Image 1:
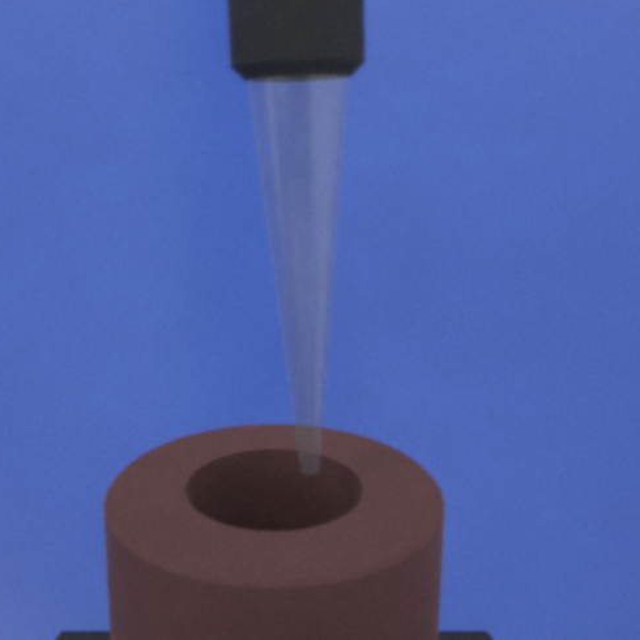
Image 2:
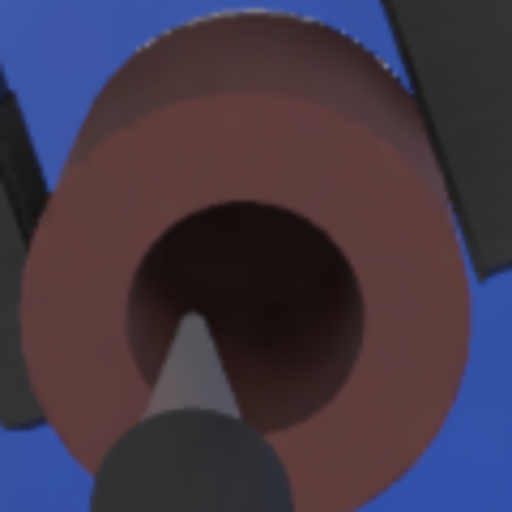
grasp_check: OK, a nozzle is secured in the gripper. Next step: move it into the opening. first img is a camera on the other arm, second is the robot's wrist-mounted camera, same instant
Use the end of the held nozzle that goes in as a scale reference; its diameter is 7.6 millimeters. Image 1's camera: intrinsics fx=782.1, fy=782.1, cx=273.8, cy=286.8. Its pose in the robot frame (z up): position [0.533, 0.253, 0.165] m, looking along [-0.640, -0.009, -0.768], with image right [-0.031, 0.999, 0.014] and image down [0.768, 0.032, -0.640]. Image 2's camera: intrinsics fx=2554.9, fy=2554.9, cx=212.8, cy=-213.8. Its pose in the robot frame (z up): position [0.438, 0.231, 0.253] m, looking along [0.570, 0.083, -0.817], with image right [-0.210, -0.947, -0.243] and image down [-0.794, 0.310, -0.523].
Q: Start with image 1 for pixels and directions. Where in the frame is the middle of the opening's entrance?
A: [274, 485]

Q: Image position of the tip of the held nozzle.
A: [310, 470]

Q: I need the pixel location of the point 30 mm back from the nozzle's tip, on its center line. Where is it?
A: [298, 103]

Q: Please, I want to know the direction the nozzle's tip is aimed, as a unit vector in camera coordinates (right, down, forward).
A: [0.04, 0.98, 0.20]

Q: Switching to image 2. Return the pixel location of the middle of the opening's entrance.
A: [245, 318]

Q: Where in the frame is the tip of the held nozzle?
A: [193, 325]

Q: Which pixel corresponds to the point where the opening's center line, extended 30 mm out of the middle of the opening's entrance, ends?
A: [232, 479]

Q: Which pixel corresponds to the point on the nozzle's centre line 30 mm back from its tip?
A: [191, 488]

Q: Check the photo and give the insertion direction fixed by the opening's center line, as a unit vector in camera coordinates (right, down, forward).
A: [0.03, -0.07, 1.00]

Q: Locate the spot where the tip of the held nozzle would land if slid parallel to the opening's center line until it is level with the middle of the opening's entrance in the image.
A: [194, 317]

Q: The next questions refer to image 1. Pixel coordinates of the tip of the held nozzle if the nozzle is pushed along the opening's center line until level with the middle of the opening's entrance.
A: [310, 491]

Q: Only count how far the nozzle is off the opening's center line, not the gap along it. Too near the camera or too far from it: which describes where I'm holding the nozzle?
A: Too near the camera.

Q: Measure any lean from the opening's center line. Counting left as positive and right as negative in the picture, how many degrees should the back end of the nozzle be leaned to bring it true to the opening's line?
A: -2°

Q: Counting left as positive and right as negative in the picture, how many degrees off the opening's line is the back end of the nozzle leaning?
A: 2°

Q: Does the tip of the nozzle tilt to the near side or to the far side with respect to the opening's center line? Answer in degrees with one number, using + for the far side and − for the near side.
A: -1
